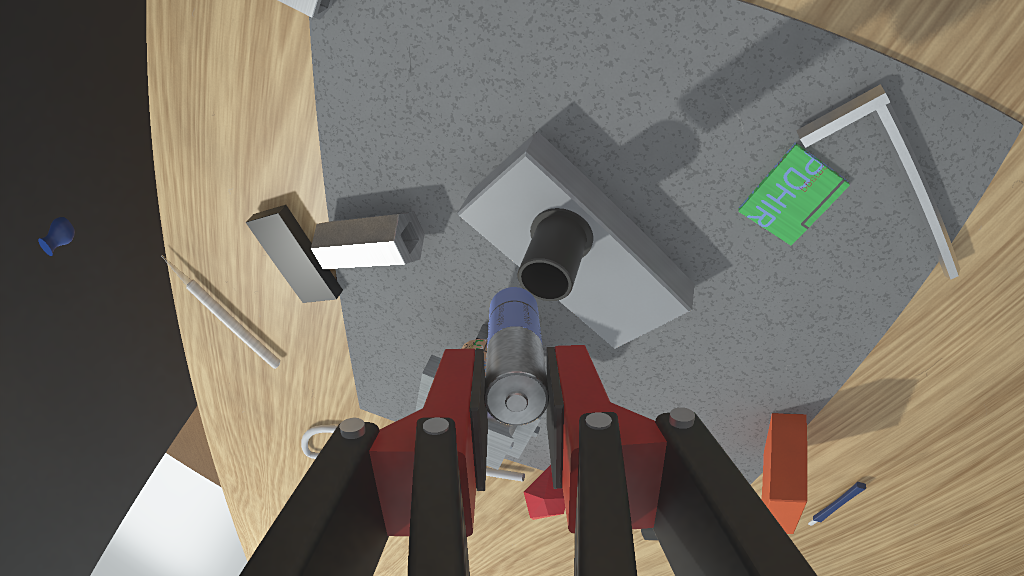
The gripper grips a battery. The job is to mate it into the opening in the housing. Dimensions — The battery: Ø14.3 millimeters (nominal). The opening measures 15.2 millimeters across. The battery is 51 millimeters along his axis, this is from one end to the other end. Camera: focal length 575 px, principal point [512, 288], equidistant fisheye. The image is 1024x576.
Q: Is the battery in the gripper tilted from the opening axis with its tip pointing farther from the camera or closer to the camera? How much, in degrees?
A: farther, 27°
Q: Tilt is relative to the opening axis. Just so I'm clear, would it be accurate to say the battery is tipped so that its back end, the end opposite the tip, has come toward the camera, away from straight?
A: Yes
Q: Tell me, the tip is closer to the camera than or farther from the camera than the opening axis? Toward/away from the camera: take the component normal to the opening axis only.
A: farther
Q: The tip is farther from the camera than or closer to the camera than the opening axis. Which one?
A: farther
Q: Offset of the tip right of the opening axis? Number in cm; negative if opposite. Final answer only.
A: -0.6
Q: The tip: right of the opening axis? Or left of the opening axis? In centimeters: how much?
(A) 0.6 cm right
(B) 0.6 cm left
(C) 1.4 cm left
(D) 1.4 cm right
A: B
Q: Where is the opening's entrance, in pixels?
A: [544, 281]
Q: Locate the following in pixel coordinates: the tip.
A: [513, 308]
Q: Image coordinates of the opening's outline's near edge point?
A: [551, 264]
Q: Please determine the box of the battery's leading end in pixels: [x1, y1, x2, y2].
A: [489, 286, 537, 330]
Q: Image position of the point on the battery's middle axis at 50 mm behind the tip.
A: [516, 400]
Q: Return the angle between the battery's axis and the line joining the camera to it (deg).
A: 24°
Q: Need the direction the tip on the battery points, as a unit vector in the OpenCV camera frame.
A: [-0.01, -0.37, 0.93]
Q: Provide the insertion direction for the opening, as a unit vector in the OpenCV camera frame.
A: [0.29, -0.67, 0.69]
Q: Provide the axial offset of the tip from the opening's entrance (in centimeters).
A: 1.4 cm
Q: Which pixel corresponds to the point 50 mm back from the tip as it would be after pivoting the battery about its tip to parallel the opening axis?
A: [455, 449]
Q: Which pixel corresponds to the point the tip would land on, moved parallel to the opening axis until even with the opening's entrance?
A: [526, 278]
